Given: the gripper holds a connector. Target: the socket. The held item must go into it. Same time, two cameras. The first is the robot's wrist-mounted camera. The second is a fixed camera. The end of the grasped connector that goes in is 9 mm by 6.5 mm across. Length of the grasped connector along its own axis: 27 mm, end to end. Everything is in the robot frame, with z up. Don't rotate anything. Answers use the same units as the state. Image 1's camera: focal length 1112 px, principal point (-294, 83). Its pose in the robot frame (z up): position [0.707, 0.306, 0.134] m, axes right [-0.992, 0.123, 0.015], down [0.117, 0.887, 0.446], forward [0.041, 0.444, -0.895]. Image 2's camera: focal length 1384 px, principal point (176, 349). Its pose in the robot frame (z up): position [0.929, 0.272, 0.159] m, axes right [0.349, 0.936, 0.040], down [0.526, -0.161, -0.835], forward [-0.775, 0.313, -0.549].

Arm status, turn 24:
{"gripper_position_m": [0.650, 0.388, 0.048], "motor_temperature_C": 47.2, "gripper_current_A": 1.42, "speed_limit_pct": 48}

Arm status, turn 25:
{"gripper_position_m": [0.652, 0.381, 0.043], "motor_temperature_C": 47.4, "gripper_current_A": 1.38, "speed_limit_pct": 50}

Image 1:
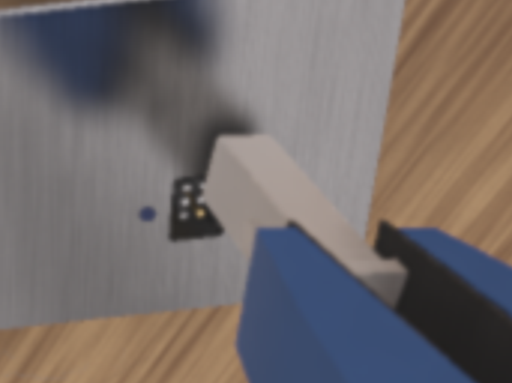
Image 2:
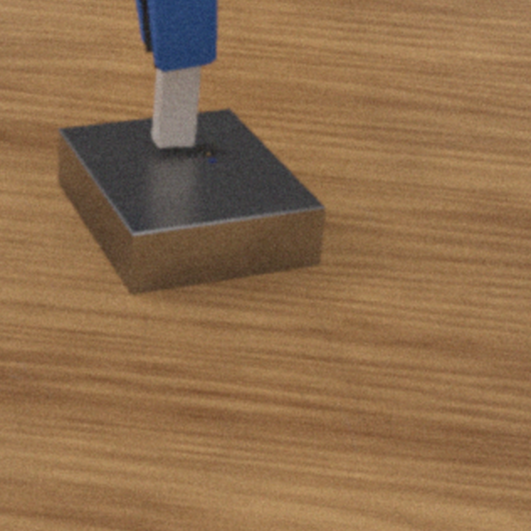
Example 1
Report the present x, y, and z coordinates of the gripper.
[0.652, 0.381, 0.043]

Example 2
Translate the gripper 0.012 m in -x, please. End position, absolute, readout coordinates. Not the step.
[0.640, 0.381, 0.043]

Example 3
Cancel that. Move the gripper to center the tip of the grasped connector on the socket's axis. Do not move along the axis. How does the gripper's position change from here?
[0.003, 0.006, 0.000]
